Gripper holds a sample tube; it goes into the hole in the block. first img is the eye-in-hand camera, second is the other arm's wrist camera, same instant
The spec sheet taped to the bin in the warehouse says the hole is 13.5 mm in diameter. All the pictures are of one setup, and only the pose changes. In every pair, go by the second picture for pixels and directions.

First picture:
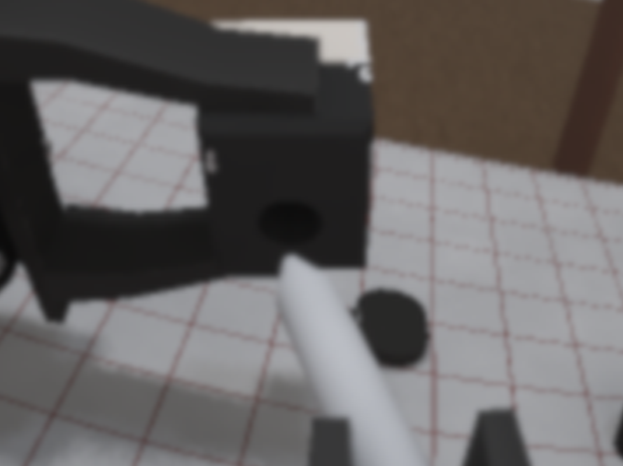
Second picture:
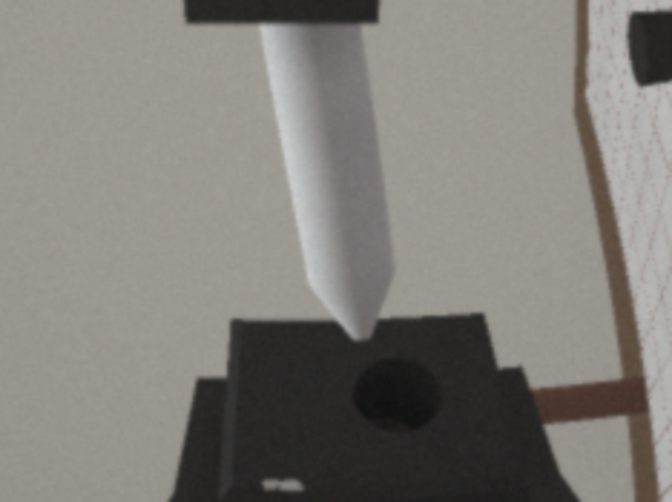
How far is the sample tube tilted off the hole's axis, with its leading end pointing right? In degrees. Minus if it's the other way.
14
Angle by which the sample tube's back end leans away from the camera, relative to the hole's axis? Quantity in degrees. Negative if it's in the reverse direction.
14

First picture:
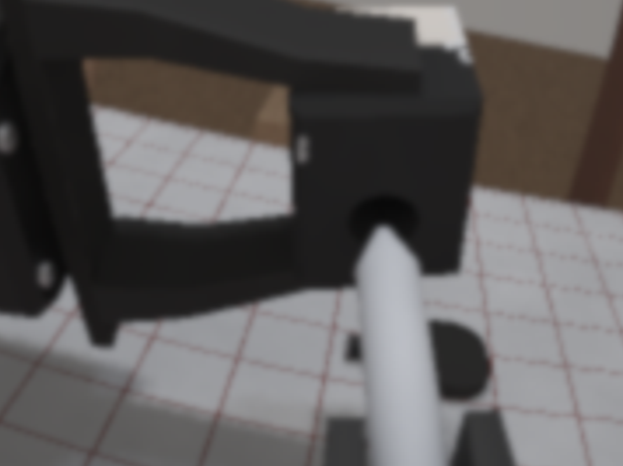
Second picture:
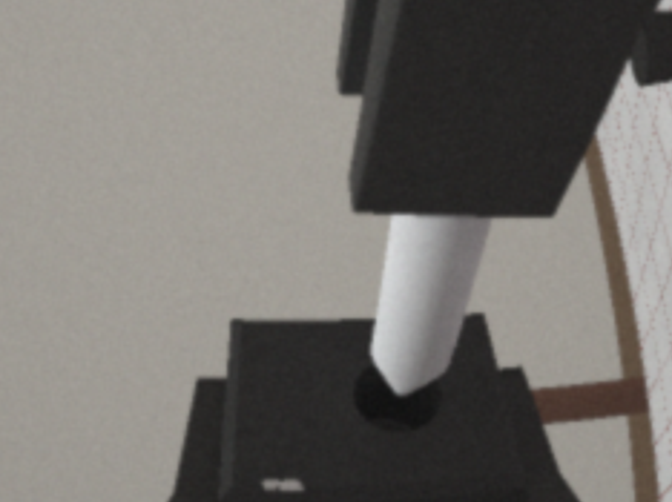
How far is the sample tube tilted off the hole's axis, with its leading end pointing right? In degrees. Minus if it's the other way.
0
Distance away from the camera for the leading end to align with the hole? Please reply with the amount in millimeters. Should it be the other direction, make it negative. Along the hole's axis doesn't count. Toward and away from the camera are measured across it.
0
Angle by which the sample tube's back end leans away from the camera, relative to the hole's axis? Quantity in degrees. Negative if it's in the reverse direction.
0

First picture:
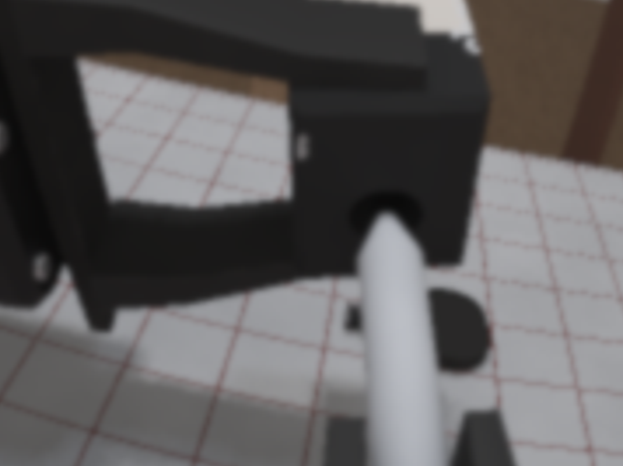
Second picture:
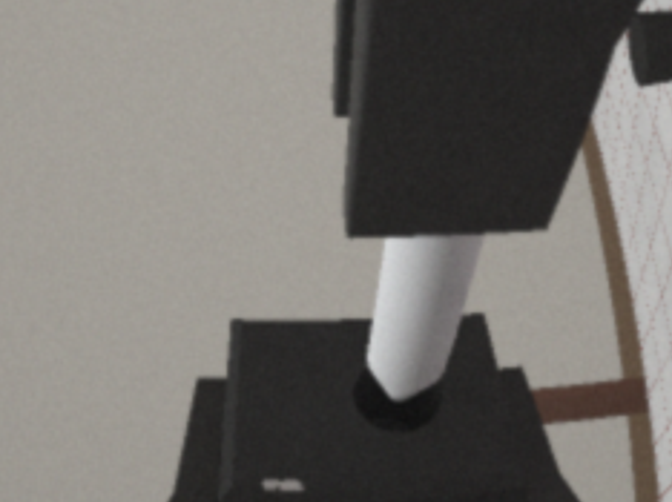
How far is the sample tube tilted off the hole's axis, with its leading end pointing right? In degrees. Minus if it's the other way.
0
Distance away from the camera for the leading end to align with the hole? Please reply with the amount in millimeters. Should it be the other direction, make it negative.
0
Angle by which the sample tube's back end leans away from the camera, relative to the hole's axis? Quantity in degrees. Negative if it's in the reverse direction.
0

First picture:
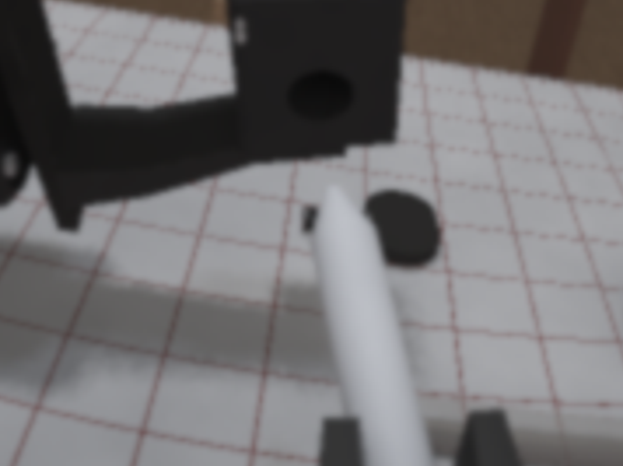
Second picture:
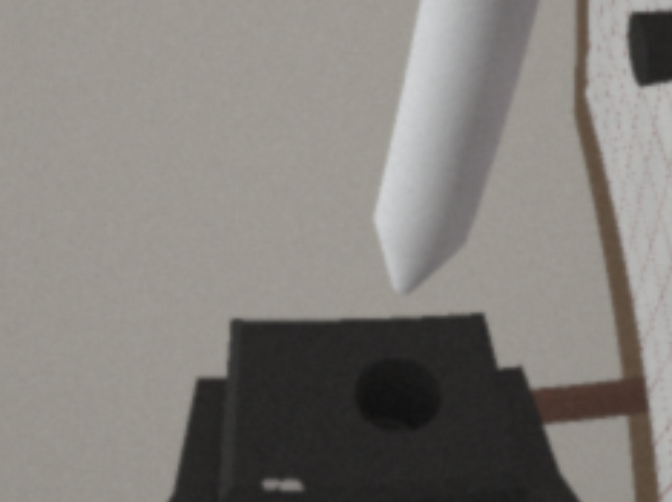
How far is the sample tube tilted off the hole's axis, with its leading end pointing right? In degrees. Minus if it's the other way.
-4
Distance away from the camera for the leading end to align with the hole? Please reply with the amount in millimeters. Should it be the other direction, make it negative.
1
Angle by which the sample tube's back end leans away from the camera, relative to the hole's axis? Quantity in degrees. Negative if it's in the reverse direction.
7
